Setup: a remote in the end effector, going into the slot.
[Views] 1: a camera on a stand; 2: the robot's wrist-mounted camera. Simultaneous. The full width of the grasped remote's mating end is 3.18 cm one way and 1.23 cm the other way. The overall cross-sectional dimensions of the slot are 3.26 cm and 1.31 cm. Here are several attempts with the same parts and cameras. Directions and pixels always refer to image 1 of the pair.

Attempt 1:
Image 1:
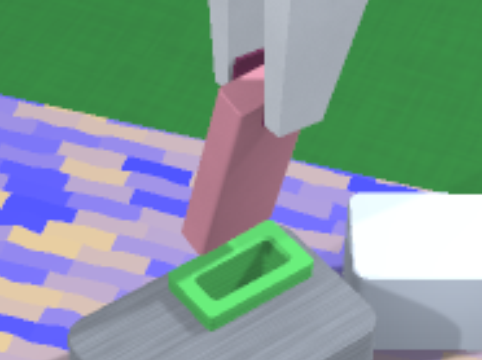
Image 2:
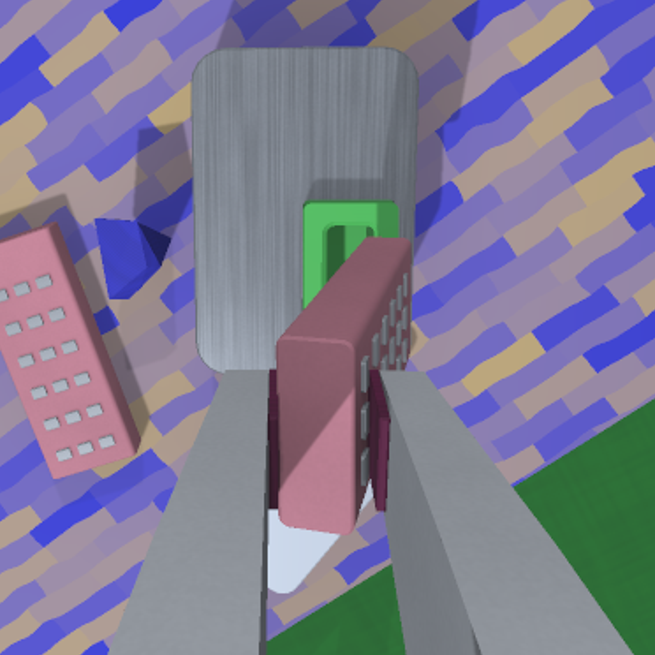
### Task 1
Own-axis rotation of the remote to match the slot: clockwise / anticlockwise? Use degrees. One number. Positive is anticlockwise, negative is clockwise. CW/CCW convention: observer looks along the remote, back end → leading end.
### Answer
-1.0
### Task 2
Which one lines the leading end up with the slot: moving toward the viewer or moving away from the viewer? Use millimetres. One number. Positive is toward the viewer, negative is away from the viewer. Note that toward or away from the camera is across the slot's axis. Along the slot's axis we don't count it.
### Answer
6.0
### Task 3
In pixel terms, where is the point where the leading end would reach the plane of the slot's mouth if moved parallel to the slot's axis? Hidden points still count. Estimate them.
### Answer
(226, 254)
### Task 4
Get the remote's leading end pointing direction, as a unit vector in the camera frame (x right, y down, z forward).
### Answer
[-0.13, 0.60, 0.79]
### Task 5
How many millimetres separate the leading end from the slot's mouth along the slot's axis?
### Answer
15.0 mm

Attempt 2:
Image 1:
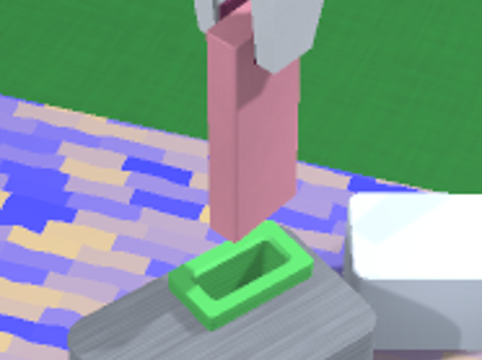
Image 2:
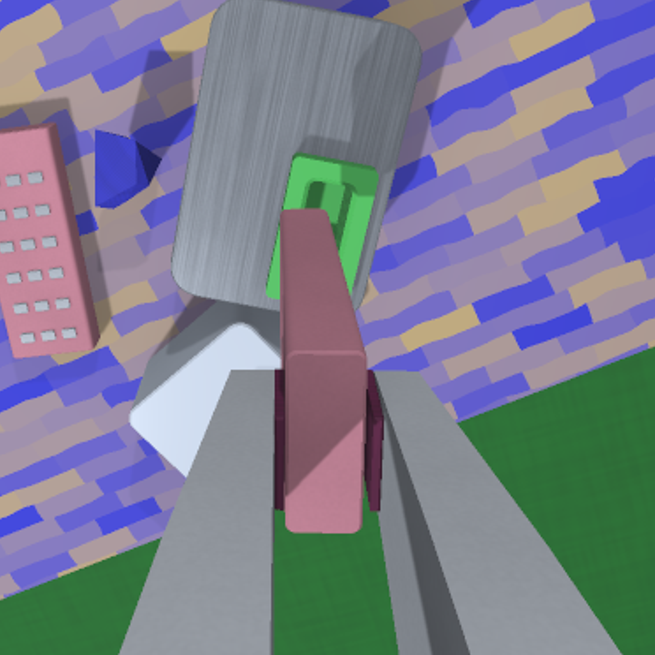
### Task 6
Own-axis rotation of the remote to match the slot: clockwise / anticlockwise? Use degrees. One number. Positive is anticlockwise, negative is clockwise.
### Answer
-11.2
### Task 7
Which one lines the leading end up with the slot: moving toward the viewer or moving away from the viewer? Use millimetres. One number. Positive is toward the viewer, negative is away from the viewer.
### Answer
-5.8
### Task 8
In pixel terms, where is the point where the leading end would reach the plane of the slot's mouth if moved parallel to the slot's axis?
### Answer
(251, 279)
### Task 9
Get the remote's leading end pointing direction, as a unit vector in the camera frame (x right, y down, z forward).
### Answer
[0.03, 0.76, 0.65]
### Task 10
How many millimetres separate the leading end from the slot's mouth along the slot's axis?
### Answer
33.9 mm

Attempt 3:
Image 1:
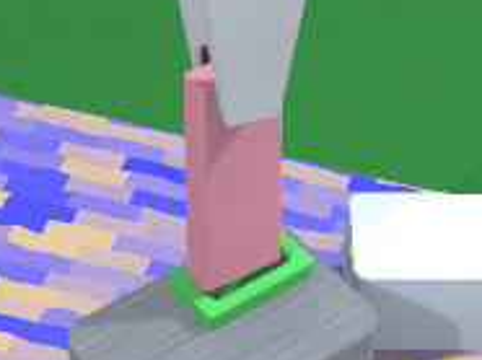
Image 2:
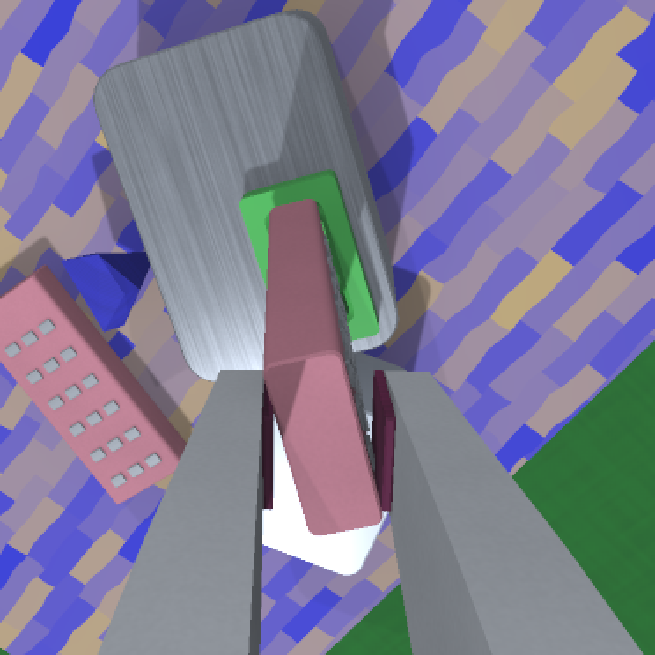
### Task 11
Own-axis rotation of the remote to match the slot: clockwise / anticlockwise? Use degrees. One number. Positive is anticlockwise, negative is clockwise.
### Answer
2.8
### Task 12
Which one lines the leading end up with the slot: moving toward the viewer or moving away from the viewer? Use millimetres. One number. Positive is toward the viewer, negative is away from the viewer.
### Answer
-1.8
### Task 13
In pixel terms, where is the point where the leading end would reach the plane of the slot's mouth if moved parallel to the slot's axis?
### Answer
(234, 270)
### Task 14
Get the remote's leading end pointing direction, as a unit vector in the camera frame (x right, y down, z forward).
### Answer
[0.02, 0.83, 0.56]
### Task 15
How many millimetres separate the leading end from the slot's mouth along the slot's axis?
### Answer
2.1 mm

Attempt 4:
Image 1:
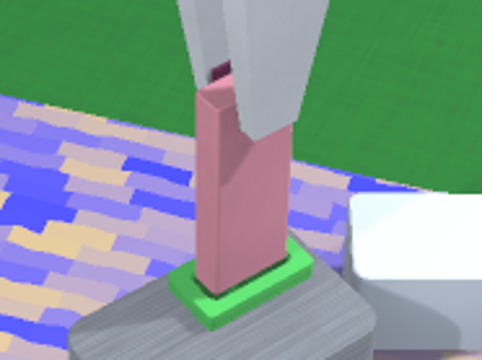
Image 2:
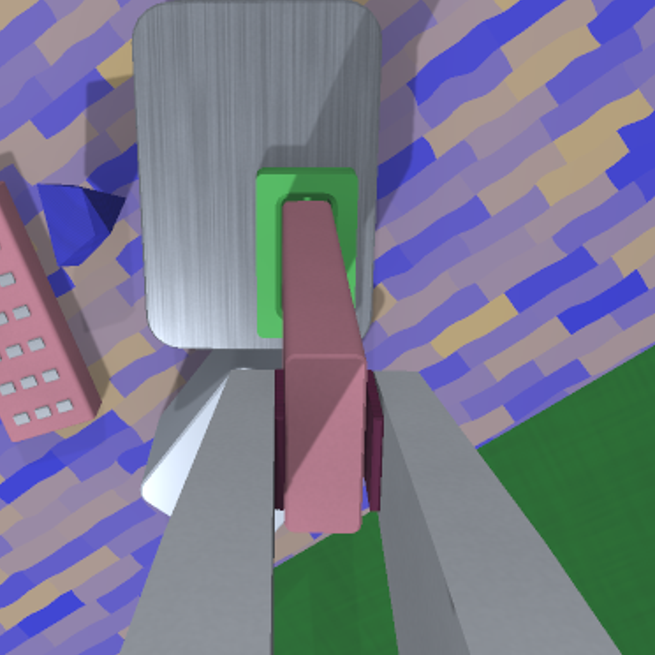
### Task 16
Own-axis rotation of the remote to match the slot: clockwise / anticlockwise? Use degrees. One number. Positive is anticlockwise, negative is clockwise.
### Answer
0.0
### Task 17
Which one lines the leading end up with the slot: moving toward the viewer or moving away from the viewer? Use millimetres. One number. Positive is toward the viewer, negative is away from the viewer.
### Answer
0.0
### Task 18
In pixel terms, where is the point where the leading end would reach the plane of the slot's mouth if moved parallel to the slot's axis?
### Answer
(241, 267)
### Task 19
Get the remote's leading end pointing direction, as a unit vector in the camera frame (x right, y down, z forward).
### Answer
[0.01, 0.77, 0.64]
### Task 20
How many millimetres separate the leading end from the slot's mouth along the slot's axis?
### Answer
0.7 mm

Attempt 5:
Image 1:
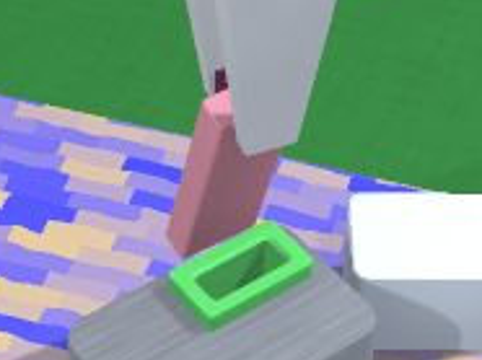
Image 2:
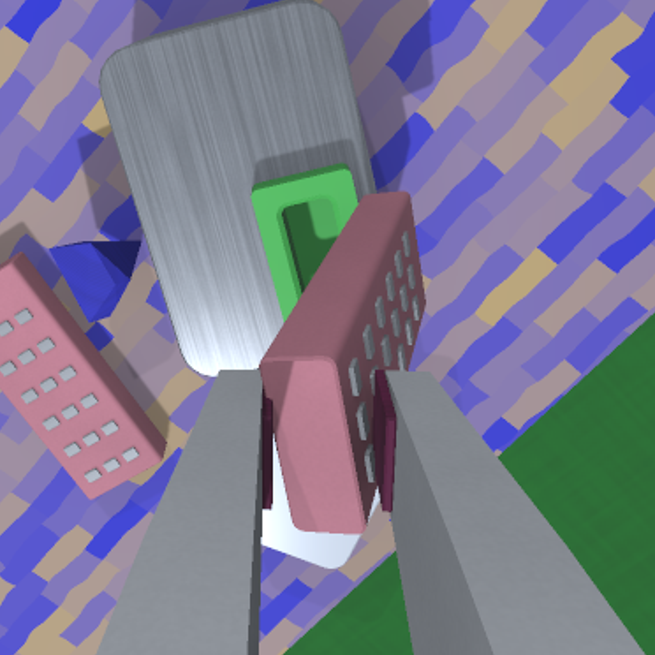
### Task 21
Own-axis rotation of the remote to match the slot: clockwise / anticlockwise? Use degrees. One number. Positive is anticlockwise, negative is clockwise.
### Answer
3.1
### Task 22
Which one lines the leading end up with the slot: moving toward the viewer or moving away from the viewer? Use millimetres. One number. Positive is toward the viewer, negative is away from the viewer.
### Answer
15.6
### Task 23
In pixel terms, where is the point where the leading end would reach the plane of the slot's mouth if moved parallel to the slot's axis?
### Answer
(210, 233)
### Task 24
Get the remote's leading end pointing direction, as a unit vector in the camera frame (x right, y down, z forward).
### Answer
[-0.14, 0.58, 0.80]
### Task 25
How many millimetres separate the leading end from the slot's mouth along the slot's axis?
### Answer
2.4 mm
